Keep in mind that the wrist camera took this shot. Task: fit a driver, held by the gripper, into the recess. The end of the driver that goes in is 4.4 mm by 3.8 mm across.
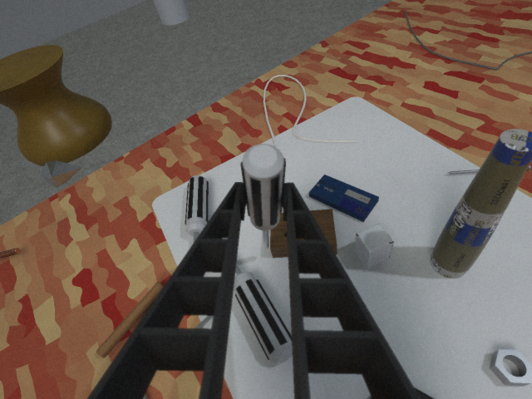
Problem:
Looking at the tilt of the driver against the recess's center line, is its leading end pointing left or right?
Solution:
left
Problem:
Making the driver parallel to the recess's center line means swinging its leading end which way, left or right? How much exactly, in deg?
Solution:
right, 6°
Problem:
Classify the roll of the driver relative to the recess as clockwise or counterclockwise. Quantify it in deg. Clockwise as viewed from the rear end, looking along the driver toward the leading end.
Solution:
Hard to tell from this view: probably between 24° clockwise and 24° counterclockwise. I'd look again from closer, or from another side.
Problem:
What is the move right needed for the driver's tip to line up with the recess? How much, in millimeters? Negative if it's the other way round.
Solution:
+18
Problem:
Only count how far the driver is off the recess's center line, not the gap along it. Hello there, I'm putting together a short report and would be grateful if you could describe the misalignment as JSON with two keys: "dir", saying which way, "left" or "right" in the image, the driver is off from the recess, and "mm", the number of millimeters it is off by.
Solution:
{"dir": "left", "mm": 18}
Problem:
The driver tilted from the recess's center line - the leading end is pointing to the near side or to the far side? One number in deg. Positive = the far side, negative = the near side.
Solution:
+14
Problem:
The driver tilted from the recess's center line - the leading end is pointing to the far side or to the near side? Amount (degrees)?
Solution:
far side, 14°
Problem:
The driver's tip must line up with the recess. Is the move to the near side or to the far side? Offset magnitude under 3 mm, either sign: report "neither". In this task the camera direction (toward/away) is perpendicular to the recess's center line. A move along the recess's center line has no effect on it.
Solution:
far side
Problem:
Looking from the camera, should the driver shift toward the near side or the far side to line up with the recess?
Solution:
Far side
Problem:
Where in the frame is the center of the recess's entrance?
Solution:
(287, 234)
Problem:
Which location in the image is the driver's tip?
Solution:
(265, 246)
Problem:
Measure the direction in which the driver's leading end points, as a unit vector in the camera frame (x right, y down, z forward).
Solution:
[0.01, 0.47, 0.88]
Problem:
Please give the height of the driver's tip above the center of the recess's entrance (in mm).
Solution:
4 mm
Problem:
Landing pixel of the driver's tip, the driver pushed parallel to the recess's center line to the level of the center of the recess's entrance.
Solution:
(266, 249)
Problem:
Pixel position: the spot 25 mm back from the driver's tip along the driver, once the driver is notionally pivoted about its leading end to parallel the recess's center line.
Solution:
(259, 227)
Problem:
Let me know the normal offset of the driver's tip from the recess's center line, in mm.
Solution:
20 mm
